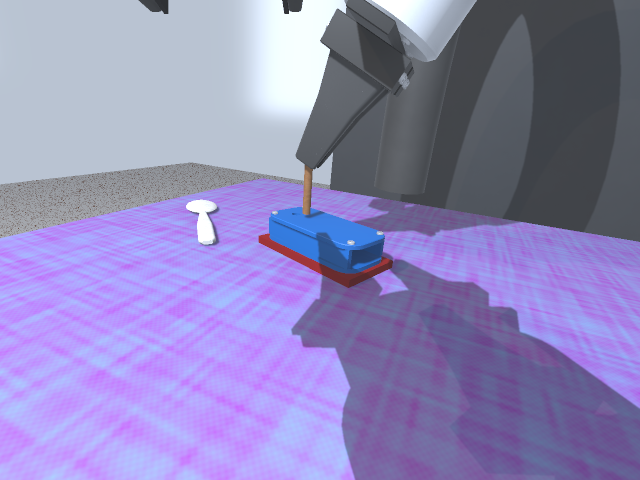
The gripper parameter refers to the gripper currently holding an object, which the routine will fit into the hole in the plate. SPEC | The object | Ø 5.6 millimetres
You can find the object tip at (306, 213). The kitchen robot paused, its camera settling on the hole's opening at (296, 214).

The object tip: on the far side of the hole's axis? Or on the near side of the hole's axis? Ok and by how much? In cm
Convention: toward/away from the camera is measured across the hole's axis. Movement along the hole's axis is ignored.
Hard to tell from this view: somewhere between 1.30 cm to the near side and 0.20 cm to the near side. I'd look again from closer, or from another side.
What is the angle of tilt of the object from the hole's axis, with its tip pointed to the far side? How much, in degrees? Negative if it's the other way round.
5
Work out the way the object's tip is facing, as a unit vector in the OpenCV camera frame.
[-0.06, 0.90, 0.44]
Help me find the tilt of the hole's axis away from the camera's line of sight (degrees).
74°
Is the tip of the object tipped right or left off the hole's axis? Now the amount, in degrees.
right, 1°
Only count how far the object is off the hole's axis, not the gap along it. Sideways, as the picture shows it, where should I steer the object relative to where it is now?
Further left
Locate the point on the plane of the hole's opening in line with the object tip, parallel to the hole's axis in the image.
(306, 217)
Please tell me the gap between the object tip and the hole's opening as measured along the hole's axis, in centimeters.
0.31 cm
